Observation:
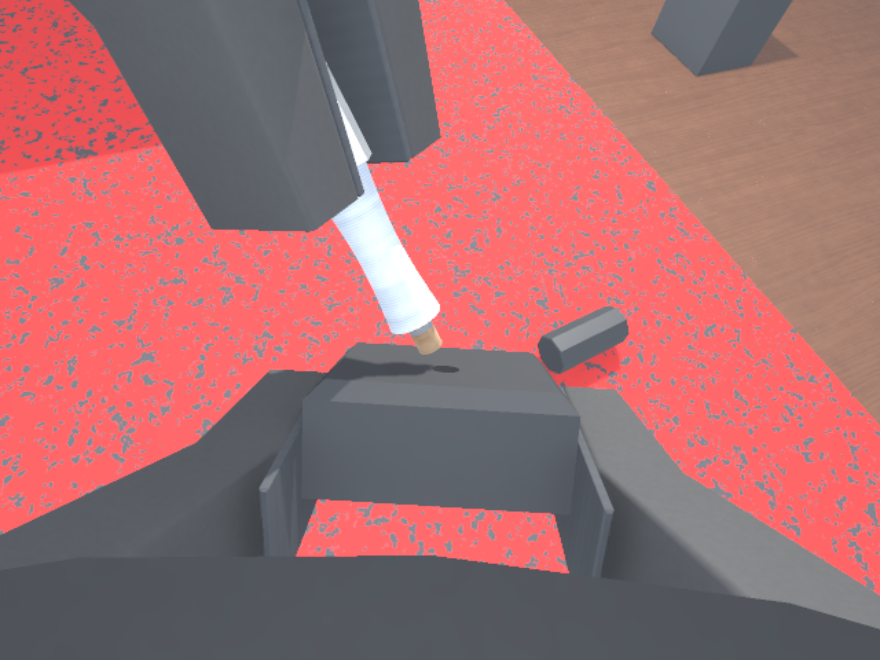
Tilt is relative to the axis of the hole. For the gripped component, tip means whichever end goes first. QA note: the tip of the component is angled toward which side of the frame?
Right
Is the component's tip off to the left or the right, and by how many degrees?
The right, 28°
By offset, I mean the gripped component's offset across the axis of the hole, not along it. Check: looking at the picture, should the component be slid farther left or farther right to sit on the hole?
Farther right
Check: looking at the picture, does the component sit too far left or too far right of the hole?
Too far left
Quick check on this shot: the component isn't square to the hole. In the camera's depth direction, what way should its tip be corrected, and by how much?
Toward the camera, 18°
